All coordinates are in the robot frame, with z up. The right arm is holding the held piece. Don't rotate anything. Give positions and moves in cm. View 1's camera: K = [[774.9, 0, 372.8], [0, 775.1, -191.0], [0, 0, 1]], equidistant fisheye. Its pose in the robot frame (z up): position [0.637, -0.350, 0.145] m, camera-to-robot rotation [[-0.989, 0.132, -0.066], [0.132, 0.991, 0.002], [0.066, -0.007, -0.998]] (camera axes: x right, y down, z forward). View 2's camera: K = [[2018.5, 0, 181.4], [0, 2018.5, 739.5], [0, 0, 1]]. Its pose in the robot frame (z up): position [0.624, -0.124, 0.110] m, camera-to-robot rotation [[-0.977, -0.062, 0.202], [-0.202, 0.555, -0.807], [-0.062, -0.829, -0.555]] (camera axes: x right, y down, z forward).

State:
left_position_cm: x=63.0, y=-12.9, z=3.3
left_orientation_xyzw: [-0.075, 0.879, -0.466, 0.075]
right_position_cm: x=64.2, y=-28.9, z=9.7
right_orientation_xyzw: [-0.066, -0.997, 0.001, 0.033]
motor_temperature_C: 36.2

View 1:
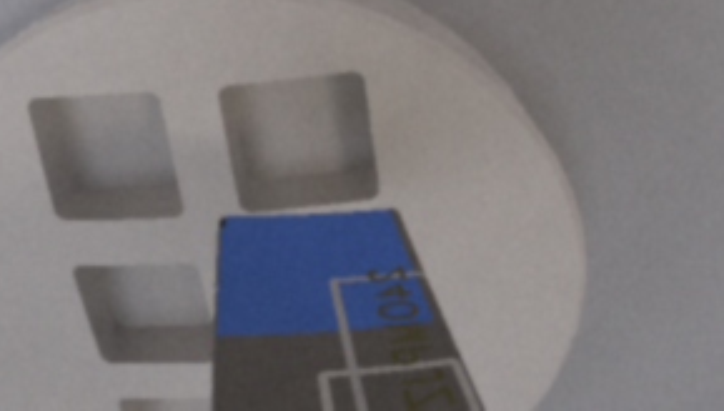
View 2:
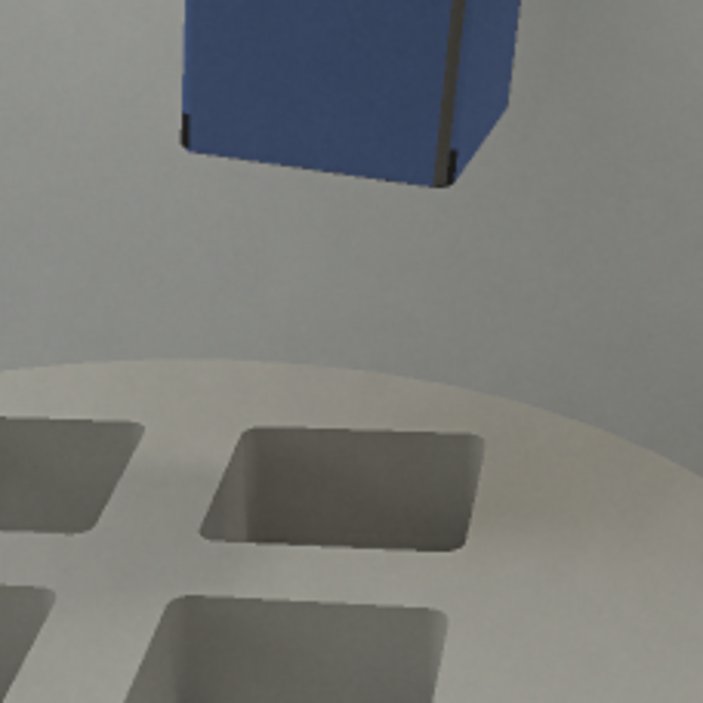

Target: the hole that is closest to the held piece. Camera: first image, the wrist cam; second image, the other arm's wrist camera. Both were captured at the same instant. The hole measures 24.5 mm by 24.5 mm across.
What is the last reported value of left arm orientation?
[-0.075, 0.879, -0.466, 0.075]
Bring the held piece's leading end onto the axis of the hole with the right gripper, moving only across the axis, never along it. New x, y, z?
x=64.3, y=-29.4, z=9.7
